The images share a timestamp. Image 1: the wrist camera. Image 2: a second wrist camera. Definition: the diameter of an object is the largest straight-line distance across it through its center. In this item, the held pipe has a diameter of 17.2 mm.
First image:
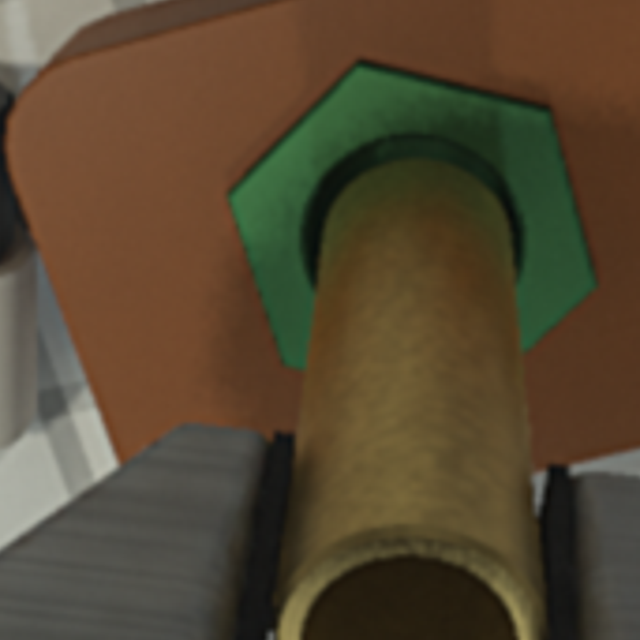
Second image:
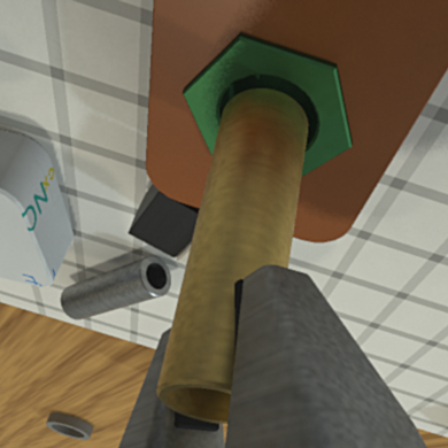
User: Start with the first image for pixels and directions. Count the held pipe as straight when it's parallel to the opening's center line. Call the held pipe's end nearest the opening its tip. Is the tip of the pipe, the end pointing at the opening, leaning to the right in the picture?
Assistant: No
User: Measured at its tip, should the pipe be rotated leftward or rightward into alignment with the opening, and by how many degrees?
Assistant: Rightward, 2°
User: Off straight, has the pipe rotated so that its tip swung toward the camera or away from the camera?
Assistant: Toward the camera
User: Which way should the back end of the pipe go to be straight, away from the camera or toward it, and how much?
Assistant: Toward the camera, 4 degrees.
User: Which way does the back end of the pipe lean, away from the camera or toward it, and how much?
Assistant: Away from the camera, 4 degrees.
